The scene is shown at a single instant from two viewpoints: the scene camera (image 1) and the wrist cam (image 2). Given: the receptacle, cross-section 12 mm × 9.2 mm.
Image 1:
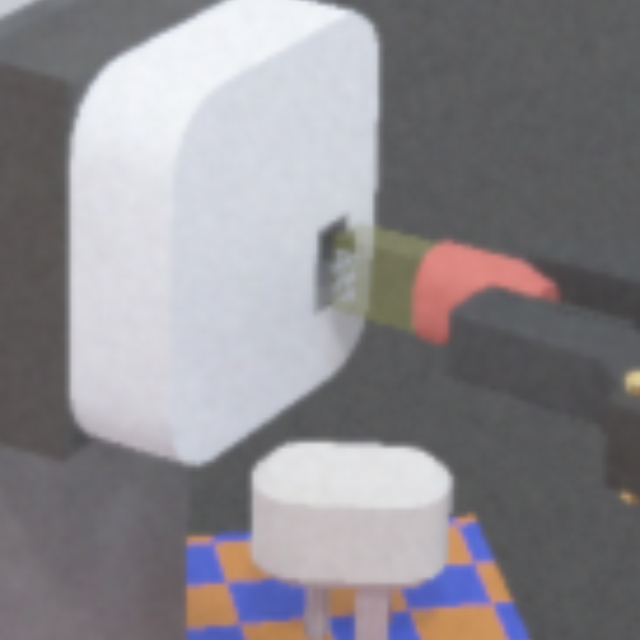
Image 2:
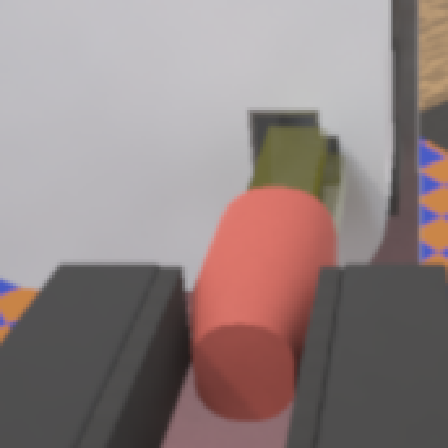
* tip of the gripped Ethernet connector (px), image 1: (343, 265)
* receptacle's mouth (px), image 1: (331, 263)
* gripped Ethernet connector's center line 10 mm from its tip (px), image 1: (402, 281)
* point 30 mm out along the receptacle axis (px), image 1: (510, 313)
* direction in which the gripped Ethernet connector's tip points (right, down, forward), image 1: [-0.91, -0.22, 0.36]
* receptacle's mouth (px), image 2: (286, 160)
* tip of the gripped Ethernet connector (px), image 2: (299, 170)
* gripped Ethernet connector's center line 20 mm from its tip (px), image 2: (270, 275)
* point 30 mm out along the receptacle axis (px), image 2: (234, 332)
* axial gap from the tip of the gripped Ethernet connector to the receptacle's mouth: 1 mm
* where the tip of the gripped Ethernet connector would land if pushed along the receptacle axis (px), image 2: (301, 165)
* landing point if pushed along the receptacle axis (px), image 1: (337, 263)
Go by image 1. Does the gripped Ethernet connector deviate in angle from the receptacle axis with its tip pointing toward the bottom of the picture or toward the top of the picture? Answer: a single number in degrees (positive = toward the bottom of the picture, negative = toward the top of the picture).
0
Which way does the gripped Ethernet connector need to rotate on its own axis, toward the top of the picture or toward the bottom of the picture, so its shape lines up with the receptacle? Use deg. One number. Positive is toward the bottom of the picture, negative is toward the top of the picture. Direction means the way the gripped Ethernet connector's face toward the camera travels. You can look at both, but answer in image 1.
2
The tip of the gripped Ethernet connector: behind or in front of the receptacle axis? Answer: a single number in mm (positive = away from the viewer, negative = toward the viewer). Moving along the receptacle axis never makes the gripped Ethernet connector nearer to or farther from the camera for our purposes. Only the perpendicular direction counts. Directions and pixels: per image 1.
2
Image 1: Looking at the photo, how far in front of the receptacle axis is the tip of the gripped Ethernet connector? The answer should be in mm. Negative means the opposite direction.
-2
